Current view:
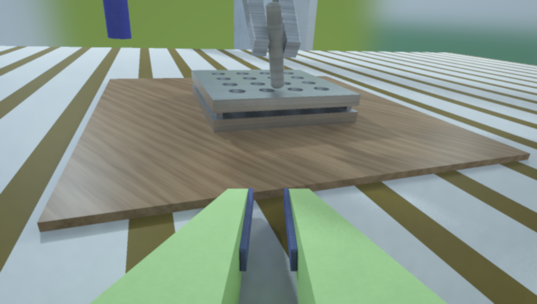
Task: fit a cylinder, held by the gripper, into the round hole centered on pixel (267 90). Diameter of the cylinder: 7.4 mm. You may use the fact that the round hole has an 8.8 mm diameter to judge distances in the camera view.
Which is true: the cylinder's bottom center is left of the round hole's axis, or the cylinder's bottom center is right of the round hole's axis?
Right
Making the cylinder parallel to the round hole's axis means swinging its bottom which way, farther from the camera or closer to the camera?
Closer
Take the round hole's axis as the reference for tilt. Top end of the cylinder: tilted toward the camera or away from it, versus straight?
Toward
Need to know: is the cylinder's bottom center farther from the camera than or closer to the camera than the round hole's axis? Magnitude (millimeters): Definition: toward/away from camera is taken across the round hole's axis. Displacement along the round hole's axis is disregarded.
Hard to tell from this view: somewhere between 4.0 mm closer and 7.0 mm farther. I'd look again from closer, or from another side.
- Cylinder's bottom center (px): [277, 87]
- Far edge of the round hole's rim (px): [267, 88]
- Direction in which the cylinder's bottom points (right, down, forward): [0.06, 0.85, 0.52]
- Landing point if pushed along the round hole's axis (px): [277, 89]
